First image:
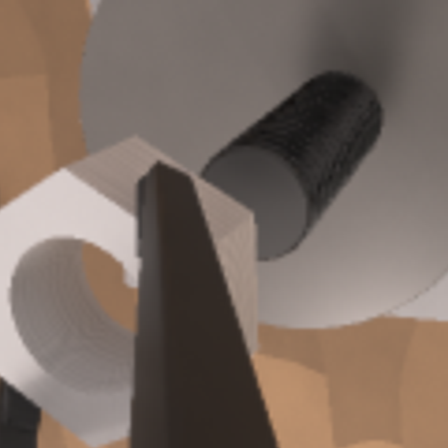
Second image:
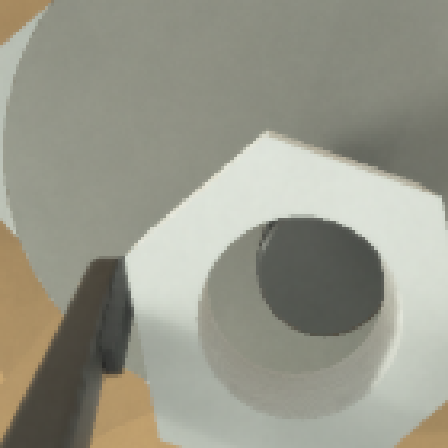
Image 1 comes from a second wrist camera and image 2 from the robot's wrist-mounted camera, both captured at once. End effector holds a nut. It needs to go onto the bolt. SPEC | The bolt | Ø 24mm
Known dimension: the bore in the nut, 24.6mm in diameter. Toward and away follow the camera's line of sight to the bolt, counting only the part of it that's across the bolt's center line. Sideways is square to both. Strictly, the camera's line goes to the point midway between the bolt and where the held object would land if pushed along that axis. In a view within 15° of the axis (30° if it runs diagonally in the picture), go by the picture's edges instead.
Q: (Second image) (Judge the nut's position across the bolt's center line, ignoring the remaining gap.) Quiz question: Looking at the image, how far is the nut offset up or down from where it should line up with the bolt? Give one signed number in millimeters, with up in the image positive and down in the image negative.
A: +5.2 mm

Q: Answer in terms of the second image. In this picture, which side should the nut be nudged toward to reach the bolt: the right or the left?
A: It should be nudged toward the right.

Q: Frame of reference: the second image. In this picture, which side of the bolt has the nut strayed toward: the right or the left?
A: It has strayed toward the left.

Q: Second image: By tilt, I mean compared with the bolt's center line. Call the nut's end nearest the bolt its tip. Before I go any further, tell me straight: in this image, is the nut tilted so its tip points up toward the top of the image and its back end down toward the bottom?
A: No

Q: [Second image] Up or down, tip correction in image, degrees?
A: Up 4°
